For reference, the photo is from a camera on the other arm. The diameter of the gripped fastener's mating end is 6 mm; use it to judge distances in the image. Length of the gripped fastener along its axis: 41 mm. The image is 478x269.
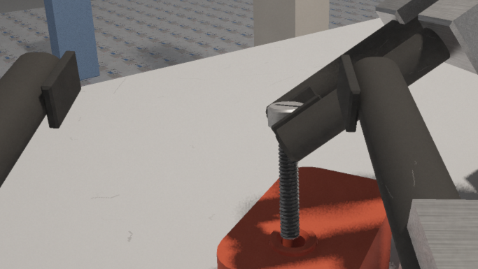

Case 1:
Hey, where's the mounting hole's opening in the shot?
(293, 237)

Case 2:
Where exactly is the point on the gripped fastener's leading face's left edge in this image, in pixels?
(280, 235)

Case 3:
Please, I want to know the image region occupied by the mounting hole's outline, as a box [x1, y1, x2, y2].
[280, 230, 305, 244]

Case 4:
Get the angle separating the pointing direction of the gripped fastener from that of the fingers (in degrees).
57°

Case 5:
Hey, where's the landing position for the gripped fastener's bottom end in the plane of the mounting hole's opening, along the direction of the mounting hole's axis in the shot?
(290, 240)

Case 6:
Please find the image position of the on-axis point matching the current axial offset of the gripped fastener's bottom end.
(293, 232)

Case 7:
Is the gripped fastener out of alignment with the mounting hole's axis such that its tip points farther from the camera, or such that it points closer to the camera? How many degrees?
closer, 8°

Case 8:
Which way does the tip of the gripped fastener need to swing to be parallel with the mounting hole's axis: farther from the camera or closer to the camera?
farther

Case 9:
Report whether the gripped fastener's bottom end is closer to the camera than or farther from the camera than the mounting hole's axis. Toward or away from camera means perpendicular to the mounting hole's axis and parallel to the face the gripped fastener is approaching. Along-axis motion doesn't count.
closer

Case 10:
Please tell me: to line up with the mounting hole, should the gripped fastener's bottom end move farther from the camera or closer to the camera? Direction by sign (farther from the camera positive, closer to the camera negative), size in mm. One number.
1.6

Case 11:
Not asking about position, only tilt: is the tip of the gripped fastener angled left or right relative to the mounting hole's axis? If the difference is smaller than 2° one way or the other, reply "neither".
neither
